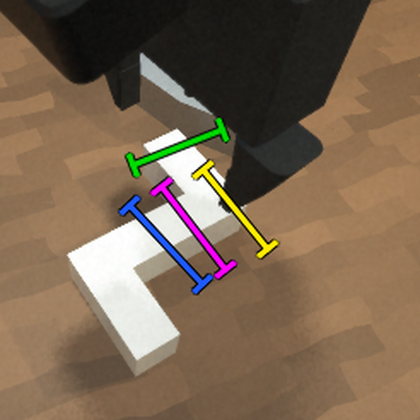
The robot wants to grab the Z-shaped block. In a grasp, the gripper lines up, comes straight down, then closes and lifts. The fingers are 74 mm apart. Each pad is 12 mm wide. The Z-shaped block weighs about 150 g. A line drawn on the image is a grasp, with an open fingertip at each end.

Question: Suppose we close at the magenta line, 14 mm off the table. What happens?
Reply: A finger hits the Z-shaped block on the way in.
